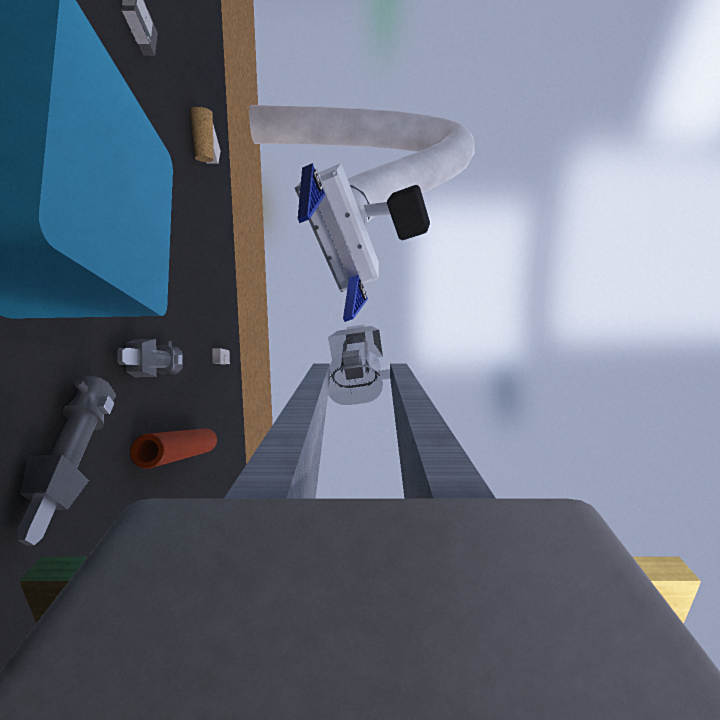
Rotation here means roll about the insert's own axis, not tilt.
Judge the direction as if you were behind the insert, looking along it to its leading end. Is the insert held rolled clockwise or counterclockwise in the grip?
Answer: Counterclockwise
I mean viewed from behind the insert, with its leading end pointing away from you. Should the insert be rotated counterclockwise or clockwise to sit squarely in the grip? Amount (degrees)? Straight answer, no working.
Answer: Clockwise, 8.6°
